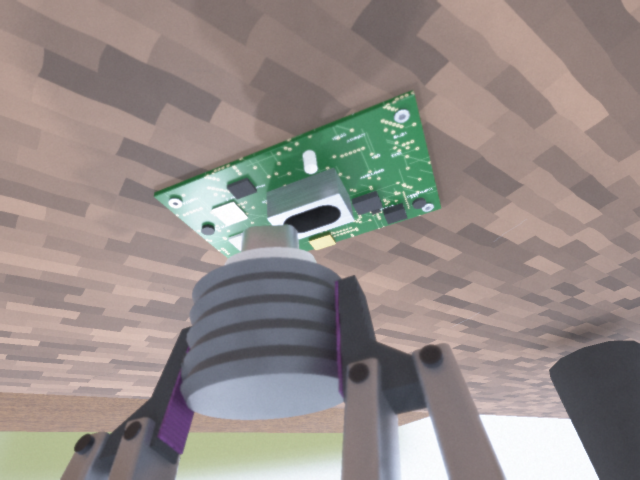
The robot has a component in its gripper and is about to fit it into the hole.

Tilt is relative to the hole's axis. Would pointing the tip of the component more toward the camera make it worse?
No
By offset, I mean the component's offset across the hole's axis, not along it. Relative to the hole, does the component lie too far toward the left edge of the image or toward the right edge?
It lies too far toward the left edge.
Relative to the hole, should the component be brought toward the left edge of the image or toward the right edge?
It should be brought toward the right edge.
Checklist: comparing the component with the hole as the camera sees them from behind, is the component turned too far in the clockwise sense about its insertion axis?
Yes
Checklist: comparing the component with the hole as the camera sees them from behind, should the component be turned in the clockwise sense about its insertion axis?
No
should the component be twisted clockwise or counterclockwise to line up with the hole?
counterclockwise
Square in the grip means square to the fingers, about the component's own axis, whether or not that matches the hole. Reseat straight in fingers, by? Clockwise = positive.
-23°
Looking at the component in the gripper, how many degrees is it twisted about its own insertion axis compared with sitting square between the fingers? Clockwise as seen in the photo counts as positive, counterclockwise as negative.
23°
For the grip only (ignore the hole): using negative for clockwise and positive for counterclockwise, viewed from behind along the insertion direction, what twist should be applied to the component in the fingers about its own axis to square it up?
23°
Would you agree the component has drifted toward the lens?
Yes
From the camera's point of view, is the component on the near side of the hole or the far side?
The near side.
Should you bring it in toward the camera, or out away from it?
Out away from it
